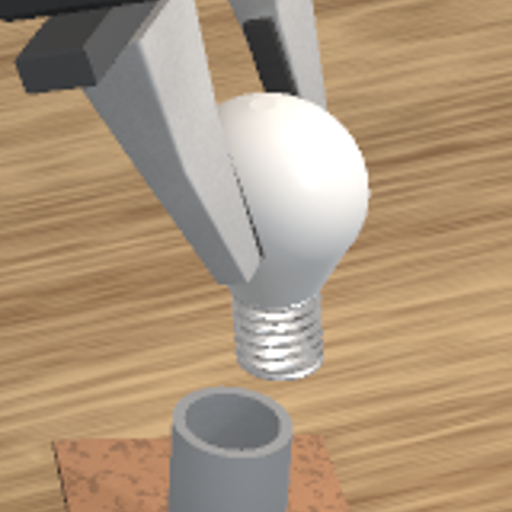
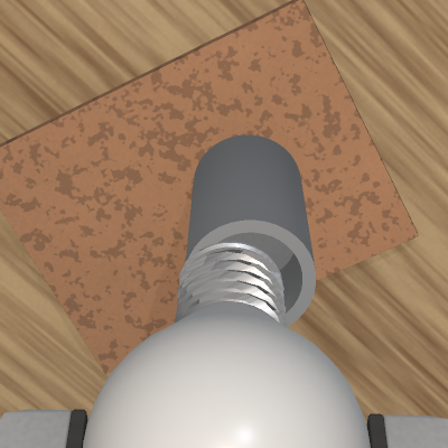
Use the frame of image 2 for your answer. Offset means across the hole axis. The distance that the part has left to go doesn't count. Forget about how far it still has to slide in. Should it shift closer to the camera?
No

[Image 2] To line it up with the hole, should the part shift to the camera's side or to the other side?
the other side

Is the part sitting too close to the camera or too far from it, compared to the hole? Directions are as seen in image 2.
Too close

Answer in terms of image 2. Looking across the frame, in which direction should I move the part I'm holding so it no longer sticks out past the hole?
To the right.

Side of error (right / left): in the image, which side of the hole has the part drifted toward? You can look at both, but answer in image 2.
Left

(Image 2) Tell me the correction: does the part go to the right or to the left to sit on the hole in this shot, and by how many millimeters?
To the right, 2.6 millimeters

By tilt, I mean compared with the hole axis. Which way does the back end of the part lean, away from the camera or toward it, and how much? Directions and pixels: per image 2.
Away from the camera, 7 degrees.

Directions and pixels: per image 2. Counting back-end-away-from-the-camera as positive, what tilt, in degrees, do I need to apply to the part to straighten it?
-7 degrees

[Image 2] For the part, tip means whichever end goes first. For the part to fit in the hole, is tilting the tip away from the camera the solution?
Yes
